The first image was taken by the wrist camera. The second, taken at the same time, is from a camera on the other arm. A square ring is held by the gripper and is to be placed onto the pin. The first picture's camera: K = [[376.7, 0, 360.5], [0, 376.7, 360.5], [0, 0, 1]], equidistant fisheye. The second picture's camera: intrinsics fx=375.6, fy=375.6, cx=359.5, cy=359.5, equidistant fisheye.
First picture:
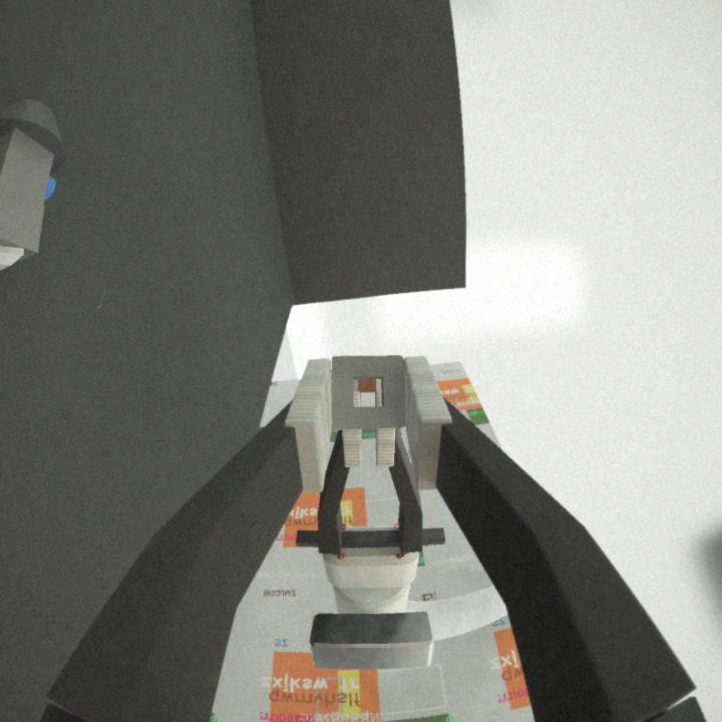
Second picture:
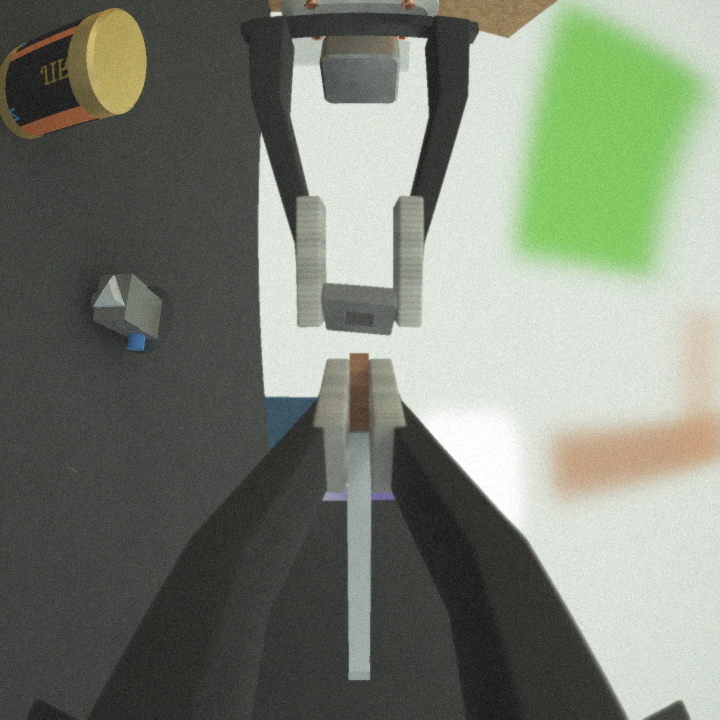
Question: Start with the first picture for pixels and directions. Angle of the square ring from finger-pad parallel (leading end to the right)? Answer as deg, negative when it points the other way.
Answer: -5
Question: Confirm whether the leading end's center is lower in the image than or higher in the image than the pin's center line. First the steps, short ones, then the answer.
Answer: Leading end at (367, 393), pin at (367, 384)
Gap along the axis ≈ 11.7 mm
Pushed straight on, it lands at (367, 390)
Its miss has a component of 6.6 px toward the bottom of the picture
Scale that way ≈ 2.68 px/mm
Offset = 6.6 / 2.68 = 2.5 mm
Answer: Lower
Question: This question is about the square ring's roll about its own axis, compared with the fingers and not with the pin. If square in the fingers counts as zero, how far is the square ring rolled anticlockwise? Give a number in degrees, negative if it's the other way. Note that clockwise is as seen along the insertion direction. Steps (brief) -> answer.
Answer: Across its leading end, its midline runs from (331, 394) to (401, 392)
Square in the fingers, that would run from (331, 393) to (401, 393)
So it's rolled about 1° anticlockwise
Answer: 1
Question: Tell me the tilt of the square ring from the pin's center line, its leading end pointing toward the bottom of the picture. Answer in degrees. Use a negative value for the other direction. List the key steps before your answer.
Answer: Leading end at (367, 393)
10 mm back along its center line: (369, 390)
If it were straight, that would be at (367, 396)
The difference has a component of 6.5 px toward the top of the picture
At about 3.16 px/mm, that's 6.5 / 3.16 = 2.1 mm
Its back end leans asin(2.1 / 10) = 12° that way, so its leading end points toward the bottom of the picture
Answer: 12
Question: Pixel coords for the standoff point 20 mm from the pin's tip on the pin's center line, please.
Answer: (367, 388)
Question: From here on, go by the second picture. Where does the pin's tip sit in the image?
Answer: (359, 354)
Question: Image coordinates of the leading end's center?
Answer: (358, 319)
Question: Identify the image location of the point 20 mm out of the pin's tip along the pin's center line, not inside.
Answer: (359, 297)
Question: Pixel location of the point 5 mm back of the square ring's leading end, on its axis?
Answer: (360, 306)
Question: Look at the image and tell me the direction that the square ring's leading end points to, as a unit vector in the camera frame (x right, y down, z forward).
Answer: [-0.09, 0.94, -0.33]
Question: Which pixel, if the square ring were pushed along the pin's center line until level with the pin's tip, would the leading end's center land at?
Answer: (358, 353)
